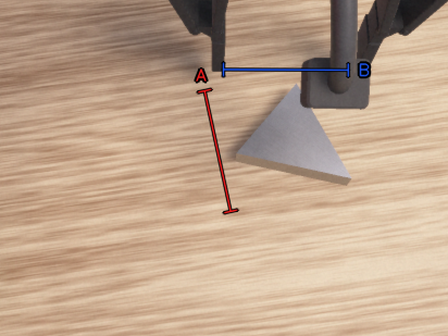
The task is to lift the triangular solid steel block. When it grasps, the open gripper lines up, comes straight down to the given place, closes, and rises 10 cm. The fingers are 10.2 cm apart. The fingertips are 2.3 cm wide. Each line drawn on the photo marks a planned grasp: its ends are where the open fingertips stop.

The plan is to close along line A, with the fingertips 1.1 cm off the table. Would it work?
No.
